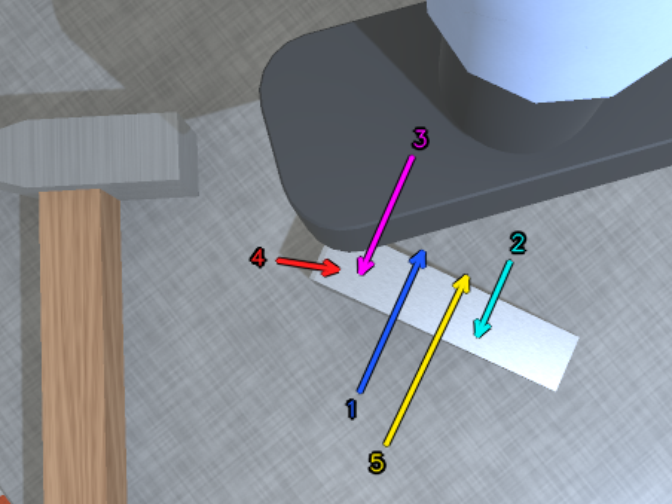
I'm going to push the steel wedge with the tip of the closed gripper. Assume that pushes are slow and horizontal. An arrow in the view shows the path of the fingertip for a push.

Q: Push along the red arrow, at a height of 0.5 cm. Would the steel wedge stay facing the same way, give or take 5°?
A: Yes
